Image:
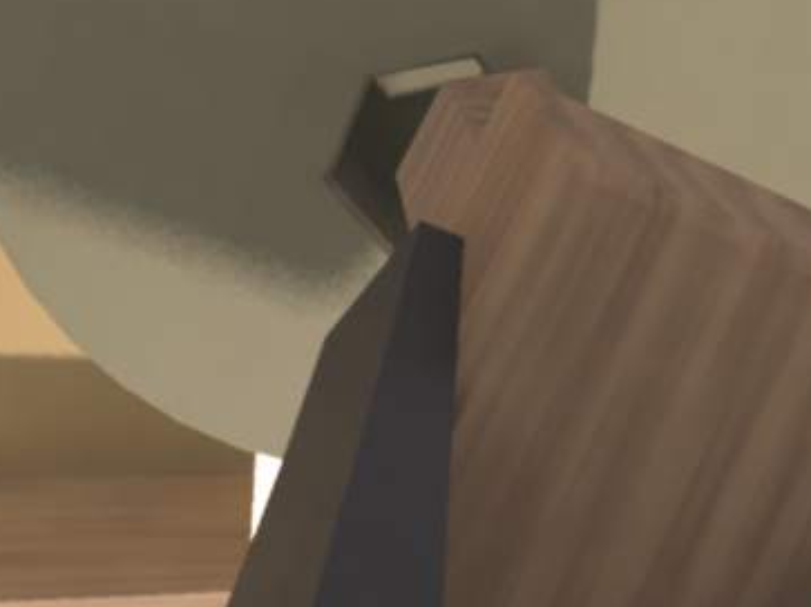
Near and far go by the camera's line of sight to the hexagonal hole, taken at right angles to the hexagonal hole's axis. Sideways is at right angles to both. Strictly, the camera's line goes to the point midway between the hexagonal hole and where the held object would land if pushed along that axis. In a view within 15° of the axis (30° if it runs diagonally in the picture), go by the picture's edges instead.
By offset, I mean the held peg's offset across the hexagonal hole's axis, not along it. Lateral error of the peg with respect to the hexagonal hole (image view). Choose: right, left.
Right

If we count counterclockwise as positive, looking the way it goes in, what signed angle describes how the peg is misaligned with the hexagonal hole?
-5°

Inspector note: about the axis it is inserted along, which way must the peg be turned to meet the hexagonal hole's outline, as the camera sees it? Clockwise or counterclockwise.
counterclockwise

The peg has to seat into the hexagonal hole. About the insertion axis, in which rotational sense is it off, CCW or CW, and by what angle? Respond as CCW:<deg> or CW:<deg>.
CW:5

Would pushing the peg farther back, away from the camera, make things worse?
Yes

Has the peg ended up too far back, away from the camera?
Yes
